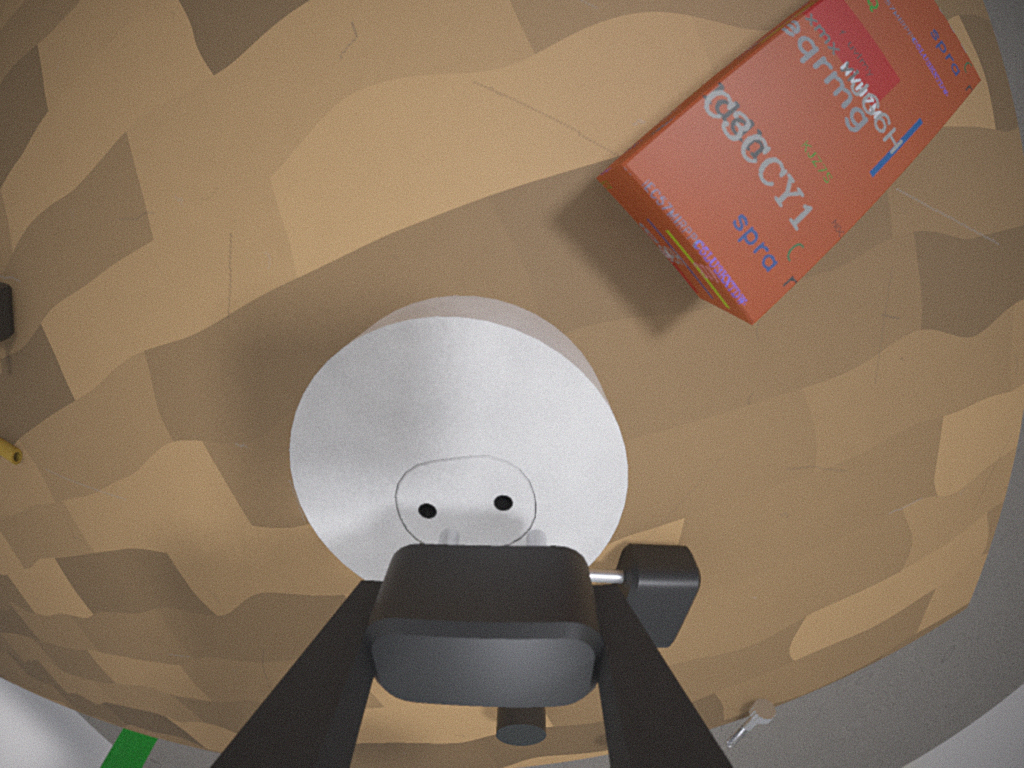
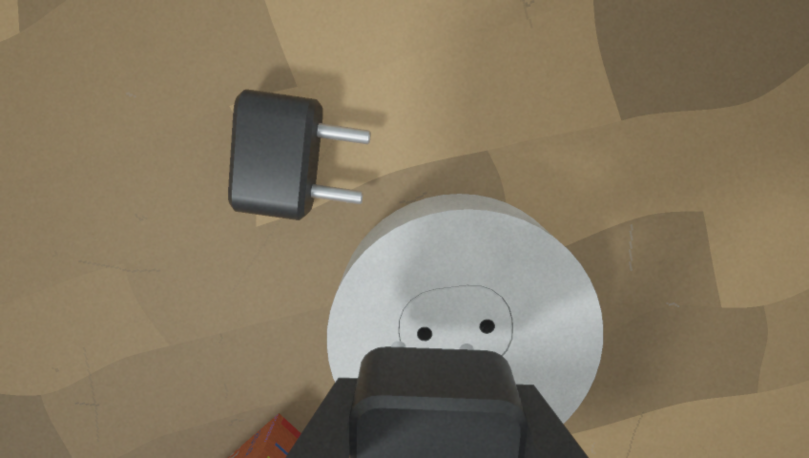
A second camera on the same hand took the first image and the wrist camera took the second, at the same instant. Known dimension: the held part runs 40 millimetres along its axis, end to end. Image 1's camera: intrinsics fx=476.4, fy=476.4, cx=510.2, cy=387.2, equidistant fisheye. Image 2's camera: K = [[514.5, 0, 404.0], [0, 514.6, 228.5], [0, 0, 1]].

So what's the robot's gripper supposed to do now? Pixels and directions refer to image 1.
Swing the held part's back end 4 deg further from the camera, pivoting on its tip. Twist it 9 deg anticlockwise, as seen from its back end. Move the held part 7.4 mm to the left and 1.5 mm further from the camera. Then slide it straight in.

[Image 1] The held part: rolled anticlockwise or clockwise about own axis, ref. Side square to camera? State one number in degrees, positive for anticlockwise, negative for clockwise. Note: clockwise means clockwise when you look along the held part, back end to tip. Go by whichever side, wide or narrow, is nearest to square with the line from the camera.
5
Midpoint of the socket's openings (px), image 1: (464,507)
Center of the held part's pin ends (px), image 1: (493,536)
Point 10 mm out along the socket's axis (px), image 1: (459,532)
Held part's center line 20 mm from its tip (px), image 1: (488,595)
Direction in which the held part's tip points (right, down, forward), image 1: [0.01, -0.29, 0.96]
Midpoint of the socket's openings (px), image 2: (455,330)
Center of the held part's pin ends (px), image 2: (432,348)
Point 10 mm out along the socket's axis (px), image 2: (459,345)
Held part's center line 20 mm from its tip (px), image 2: (434,390)
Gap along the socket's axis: 11.6 mm
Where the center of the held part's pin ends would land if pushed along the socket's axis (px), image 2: (430,330)
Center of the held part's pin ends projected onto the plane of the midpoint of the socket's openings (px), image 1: (495,506)
